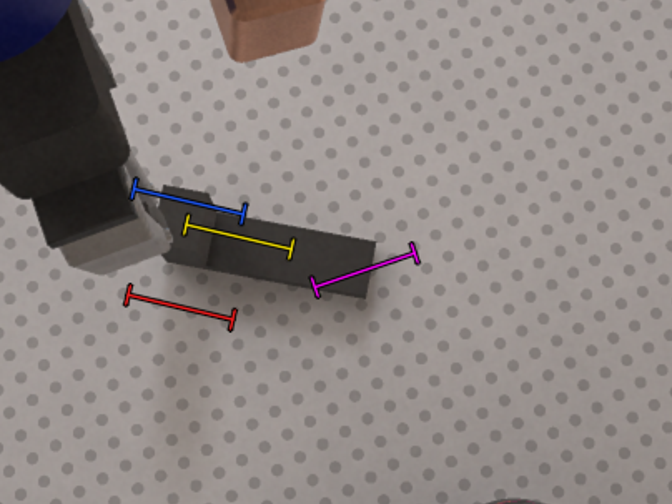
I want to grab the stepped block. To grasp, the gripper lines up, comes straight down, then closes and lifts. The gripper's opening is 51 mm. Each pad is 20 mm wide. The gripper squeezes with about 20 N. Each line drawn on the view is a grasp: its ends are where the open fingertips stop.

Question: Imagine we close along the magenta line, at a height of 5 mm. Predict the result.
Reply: A finger hits the stepped block on the way in.
